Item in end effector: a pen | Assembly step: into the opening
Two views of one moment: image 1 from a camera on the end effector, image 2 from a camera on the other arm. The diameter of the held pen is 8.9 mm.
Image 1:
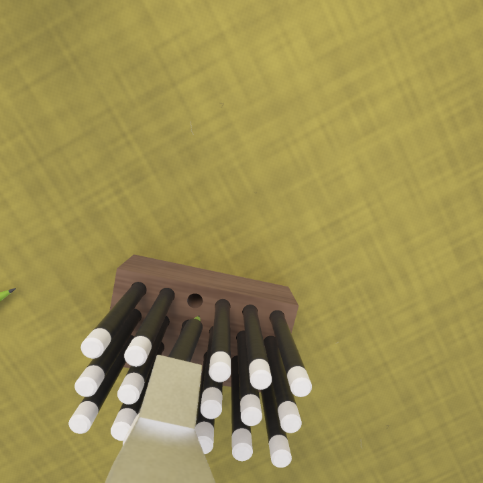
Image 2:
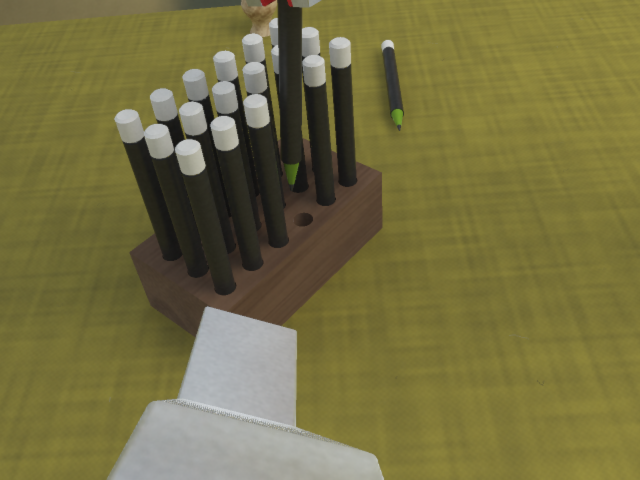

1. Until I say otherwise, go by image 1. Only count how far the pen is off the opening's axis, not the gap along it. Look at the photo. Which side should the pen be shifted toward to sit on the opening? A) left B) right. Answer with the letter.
A
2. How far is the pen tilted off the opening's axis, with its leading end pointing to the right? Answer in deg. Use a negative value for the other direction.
4
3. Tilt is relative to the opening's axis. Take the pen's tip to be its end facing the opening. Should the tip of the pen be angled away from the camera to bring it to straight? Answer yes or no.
no
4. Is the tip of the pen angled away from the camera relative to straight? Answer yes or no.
yes
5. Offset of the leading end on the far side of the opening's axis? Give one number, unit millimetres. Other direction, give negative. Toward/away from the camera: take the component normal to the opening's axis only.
0.6
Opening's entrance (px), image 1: (195, 300)
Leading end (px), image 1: (198, 316)
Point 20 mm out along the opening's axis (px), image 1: (191, 313)
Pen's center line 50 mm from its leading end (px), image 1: (182, 353)
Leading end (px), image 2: (291, 190)
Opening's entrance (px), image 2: (303, 219)
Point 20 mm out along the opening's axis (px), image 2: (298, 187)
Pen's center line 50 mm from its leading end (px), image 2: (290, 92)
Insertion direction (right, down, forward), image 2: [0.08, 0.71, 0.70]
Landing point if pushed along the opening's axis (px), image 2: (296, 224)
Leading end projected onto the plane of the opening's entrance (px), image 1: (201, 303)
